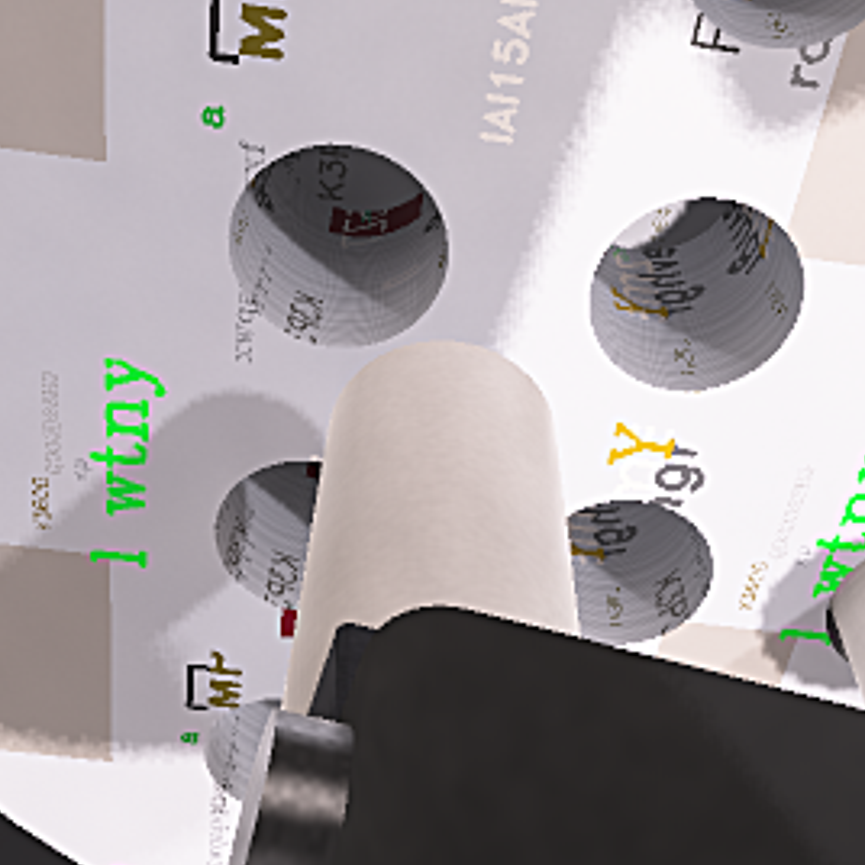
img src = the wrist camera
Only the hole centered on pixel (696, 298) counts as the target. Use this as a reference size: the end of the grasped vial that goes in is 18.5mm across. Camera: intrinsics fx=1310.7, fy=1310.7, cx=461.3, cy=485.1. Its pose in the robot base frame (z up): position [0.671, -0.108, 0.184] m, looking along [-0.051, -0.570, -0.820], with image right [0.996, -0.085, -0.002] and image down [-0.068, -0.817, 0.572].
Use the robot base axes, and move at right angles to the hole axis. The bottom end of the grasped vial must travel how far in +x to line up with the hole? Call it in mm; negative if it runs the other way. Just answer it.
24.4
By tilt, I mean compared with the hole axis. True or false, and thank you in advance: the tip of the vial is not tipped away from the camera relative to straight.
False
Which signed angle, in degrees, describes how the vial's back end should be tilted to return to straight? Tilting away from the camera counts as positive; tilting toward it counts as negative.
+2°
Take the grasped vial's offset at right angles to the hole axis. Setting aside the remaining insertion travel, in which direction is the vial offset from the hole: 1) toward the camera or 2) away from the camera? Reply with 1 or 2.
1
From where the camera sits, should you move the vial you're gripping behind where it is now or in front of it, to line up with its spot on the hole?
Behind
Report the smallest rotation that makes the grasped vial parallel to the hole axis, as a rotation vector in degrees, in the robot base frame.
[2, 0, 0]
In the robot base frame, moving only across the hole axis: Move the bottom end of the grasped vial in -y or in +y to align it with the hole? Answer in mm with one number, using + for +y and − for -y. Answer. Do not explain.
-2.9
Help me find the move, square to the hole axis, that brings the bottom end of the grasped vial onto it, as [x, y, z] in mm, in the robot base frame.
[24.4, -2.9, 0.0]
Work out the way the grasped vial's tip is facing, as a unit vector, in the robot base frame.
[-0.01, -0.03, -1.00]
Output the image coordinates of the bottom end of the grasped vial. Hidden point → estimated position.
[442, 436]
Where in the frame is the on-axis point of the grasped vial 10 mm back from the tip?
[440, 505]
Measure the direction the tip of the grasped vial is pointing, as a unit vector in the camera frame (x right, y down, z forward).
[0.00, -0.54, 0.84]
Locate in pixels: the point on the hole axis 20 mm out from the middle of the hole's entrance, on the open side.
[729, 404]
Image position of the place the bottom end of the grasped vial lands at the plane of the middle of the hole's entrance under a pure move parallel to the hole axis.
[446, 291]
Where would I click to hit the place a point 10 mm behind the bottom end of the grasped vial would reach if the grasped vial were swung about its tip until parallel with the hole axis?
[440, 508]
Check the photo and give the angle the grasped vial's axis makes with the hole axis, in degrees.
2 degrees
